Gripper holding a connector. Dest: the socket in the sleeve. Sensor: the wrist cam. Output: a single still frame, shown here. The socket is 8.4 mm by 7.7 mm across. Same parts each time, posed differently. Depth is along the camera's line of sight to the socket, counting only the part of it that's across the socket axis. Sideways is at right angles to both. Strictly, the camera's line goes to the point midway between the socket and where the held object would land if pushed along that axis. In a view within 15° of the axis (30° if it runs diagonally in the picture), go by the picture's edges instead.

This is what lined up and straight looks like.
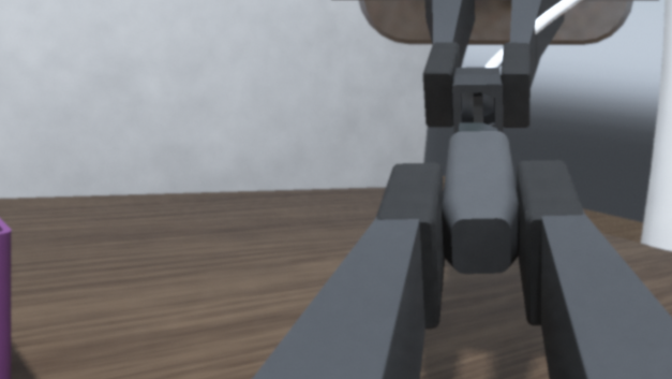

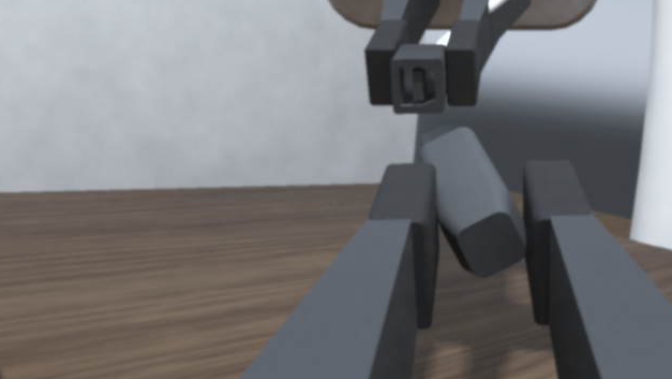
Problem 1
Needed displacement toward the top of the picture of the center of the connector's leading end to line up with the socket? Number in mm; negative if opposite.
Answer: 6.4
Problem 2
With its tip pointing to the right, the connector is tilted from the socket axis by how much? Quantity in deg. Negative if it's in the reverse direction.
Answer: -8
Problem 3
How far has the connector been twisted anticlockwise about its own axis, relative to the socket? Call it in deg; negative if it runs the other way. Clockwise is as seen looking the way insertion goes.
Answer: 24
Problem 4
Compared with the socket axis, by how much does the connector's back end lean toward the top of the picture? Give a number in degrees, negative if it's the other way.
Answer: 0

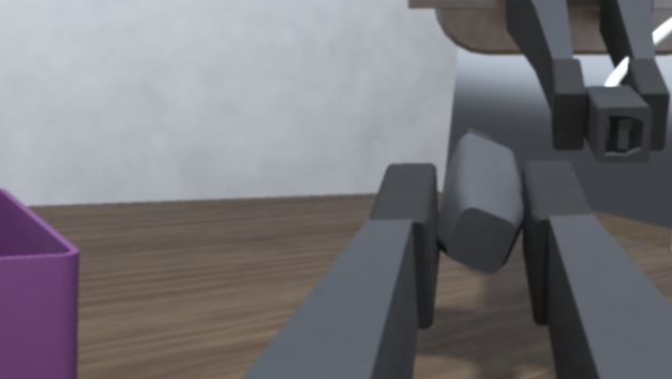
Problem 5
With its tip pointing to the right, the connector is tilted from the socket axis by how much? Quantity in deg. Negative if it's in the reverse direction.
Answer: -1
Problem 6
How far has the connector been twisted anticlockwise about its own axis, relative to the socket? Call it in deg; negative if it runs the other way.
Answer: -24
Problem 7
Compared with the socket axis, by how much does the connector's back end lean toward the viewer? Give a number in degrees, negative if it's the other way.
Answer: 3

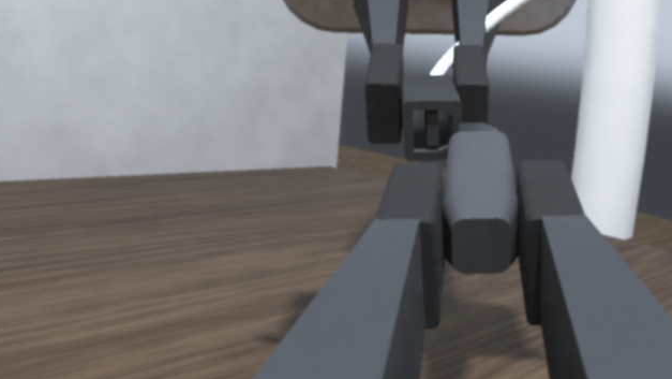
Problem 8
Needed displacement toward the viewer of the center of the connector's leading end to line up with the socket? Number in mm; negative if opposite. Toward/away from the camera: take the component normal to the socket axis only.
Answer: 3.5
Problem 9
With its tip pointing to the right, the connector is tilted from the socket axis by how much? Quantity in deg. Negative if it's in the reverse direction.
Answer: 5
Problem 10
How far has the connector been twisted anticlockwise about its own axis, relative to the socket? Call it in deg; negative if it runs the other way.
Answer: 2
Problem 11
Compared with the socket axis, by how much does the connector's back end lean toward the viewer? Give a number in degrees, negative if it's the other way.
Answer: 4

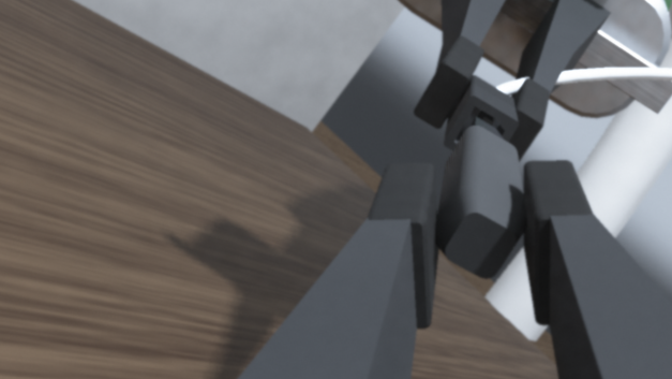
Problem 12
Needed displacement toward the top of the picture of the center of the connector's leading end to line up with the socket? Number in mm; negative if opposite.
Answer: 0.0
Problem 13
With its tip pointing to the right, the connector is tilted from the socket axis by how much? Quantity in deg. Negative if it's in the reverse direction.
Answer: 0
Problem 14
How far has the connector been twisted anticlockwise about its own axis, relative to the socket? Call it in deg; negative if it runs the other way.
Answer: 0
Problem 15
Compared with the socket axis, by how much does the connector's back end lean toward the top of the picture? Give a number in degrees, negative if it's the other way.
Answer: 0
